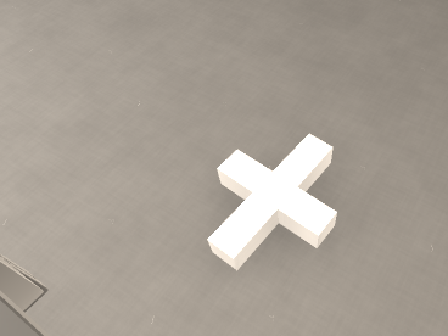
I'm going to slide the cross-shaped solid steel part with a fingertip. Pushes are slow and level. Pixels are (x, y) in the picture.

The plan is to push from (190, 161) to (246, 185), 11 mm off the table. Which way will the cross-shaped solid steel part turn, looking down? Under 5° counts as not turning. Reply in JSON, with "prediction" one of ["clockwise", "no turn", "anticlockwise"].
{"prediction": "no turn"}
